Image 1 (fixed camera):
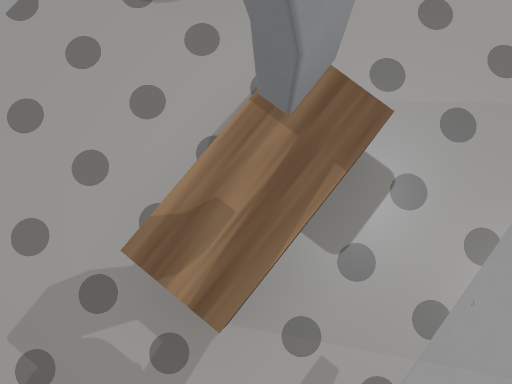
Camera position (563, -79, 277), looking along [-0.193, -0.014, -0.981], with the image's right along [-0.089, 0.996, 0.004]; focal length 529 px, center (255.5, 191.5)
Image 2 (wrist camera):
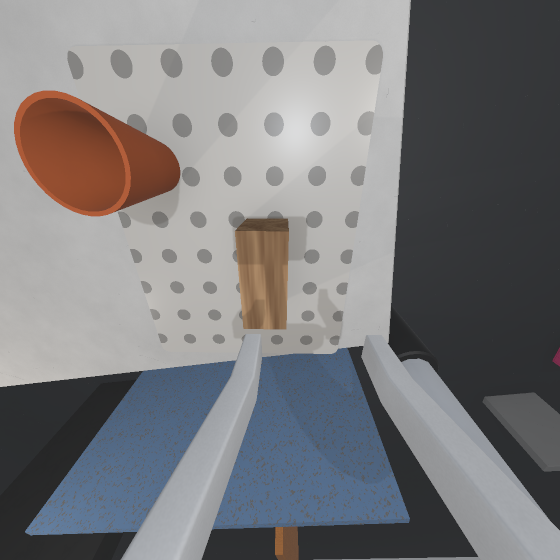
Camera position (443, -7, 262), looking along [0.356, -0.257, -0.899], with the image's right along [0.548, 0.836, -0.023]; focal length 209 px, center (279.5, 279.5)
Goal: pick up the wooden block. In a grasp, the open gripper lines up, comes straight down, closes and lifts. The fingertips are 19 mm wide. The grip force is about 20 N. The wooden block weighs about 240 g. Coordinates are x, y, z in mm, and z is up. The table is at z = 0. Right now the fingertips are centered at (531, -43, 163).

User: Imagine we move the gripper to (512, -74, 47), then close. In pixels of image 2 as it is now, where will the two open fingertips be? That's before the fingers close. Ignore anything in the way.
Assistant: (240, 271) and (295, 271)

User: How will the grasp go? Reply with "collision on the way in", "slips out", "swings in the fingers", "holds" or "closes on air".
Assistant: holds
